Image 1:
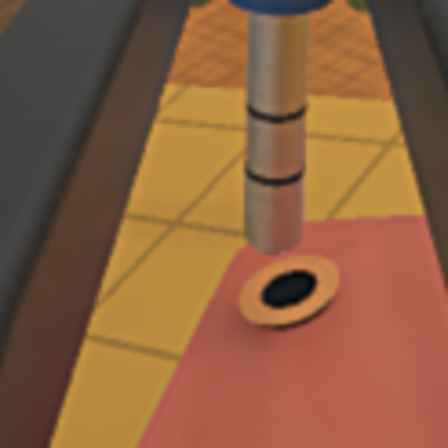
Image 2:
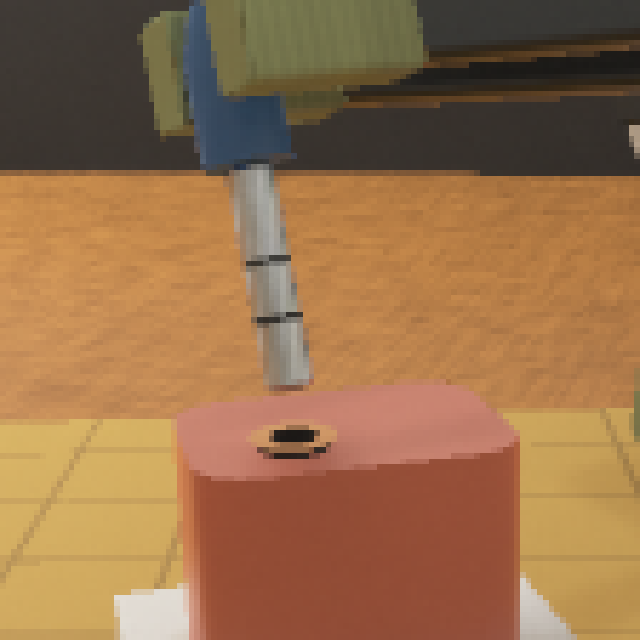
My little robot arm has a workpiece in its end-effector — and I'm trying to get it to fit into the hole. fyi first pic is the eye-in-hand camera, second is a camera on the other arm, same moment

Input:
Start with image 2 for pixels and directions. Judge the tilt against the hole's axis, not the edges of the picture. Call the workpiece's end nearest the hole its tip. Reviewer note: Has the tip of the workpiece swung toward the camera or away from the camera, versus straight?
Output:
The tip has swung 16° toward the camera.
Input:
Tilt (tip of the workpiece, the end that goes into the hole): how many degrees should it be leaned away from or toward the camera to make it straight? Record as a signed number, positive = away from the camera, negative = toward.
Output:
16°
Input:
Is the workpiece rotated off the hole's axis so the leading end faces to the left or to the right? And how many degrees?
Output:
8 deg right
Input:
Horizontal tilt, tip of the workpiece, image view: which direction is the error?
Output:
Right
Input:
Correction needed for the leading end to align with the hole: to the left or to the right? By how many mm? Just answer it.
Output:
0.0 mm
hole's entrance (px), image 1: (289, 289)
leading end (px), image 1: (273, 242)
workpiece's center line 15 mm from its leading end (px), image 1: (276, 119)
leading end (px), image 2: (291, 391)
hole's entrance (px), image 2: (293, 436)
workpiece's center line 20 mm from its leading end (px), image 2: (262, 239)
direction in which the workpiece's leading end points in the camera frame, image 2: [0.18, 0.98, -0.02]
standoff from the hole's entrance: 6.2 mm
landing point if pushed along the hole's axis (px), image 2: (293, 436)
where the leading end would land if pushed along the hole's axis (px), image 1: (289, 289)
